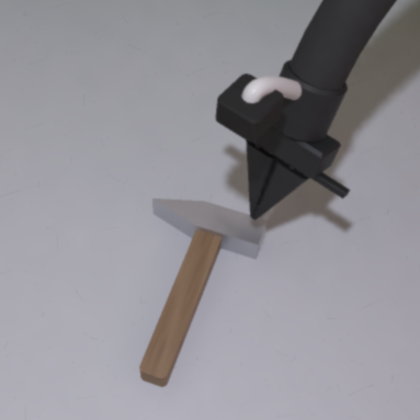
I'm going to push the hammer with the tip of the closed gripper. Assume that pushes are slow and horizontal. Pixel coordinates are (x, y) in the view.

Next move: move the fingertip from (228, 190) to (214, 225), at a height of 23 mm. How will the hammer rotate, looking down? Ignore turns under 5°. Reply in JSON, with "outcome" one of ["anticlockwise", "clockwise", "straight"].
{"outcome": "straight"}
